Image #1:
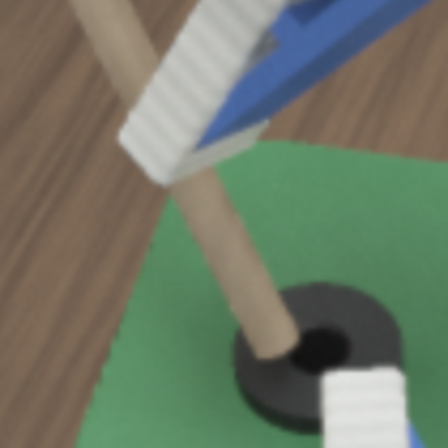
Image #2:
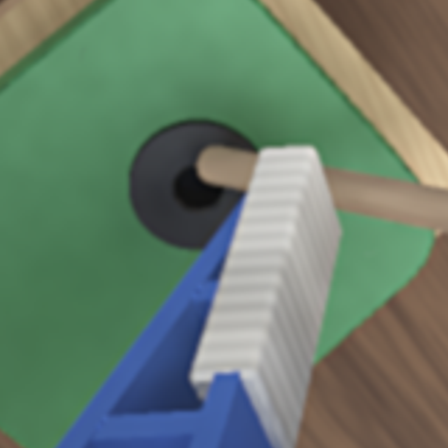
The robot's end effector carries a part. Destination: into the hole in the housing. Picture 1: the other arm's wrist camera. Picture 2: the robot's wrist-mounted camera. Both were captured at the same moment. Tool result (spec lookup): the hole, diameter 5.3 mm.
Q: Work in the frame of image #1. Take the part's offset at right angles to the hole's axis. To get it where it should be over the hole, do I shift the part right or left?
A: right

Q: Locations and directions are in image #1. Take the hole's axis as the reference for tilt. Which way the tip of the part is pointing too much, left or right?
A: It points too much to the right.

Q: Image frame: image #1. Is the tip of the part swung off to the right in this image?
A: Yes.

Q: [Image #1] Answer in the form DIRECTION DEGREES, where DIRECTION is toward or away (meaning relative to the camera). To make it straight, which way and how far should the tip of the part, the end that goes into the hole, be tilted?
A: away 26.1
